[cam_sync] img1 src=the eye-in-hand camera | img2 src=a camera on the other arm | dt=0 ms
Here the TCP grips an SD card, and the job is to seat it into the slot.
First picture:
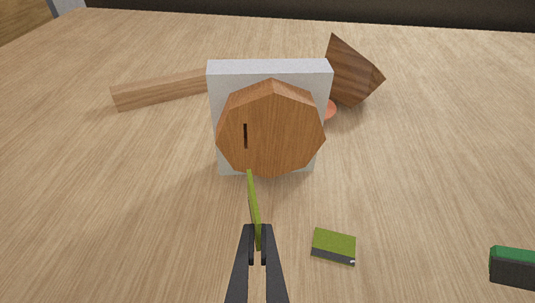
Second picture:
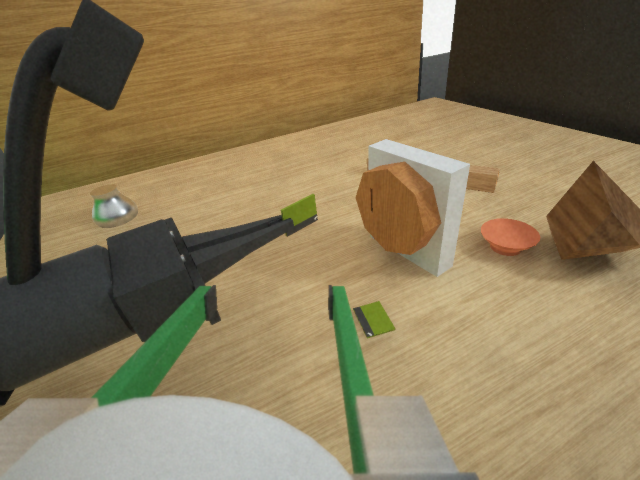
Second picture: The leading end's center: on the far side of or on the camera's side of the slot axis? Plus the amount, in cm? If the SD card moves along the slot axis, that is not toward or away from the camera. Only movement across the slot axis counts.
Camera's side, 1.11 cm
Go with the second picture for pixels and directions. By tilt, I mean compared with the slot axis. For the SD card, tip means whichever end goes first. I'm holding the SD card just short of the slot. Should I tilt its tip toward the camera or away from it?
Toward the camera.
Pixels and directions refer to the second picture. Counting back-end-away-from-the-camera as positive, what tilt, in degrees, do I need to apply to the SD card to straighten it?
4 degrees
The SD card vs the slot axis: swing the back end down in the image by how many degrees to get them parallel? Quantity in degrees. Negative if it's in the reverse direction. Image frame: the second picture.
-3
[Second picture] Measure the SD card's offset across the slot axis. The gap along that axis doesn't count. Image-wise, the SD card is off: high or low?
High
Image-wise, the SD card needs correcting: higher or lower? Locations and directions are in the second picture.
Lower
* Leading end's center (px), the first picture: x=249, y=184
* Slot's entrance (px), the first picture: x=245, y=137
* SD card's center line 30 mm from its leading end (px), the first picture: x=258, y=234
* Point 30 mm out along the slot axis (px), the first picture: x=247, y=166
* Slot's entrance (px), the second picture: x=371, y=200
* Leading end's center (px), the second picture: x=315, y=207
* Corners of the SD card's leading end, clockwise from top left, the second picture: x=313, y=193, x=314, y=194, x=318, y=220, x=316, y=219
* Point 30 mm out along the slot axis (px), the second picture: x=346, y=212
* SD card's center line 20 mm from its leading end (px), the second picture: x=296, y=217
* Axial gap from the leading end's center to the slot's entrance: 6.09 cm
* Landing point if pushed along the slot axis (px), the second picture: x=371, y=182
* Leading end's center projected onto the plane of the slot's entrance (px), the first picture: x=245, y=116
